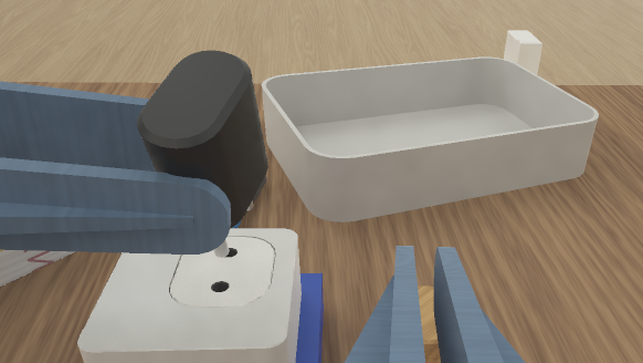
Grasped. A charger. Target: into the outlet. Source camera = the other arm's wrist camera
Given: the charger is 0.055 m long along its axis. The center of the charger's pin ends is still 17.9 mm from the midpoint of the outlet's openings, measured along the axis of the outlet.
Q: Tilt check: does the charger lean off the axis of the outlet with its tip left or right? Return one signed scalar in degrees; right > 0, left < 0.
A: +5
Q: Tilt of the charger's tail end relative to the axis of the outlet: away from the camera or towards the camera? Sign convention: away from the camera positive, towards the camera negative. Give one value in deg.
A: -19
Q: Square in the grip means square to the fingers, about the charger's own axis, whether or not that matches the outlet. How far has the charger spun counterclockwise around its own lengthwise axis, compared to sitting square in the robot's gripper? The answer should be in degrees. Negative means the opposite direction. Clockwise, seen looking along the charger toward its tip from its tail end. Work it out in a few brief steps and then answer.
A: Across its tip, its midline runs from (228, 227) to (241, 230)
Square in the fingers, that would run from (228, 229) to (241, 228)
So it's rolled about 20° clockwise
Answer: -20
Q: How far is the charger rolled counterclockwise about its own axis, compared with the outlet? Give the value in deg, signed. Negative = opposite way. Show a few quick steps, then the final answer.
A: Across its tip, its midline runs from (228, 227) to (241, 230)
Matched to the outlet, that would run from (228, 229) to (241, 229)
So it's rolled about 18° clockwise
Answer: -18
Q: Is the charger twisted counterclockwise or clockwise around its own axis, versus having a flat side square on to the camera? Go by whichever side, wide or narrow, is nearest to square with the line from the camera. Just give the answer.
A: Clockwise
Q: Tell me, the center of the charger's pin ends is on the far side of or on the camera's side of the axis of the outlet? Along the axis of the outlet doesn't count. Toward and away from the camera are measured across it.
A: Camera's side
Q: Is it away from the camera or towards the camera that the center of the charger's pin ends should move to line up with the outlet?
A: Away
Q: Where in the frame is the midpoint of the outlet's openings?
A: (224, 269)
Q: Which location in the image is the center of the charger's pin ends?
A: (234, 229)
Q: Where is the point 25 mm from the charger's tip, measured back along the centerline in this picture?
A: (219, 175)
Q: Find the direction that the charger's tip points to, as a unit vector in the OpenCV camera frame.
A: [-0.08, 0.56, 0.83]
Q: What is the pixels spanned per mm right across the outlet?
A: 3.1
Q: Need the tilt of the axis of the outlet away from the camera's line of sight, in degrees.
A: 54
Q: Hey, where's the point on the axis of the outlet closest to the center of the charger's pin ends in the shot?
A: (217, 224)
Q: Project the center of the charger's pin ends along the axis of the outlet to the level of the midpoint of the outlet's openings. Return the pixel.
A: (241, 273)
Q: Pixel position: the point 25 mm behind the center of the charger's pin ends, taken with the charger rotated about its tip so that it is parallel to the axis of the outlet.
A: (224, 157)
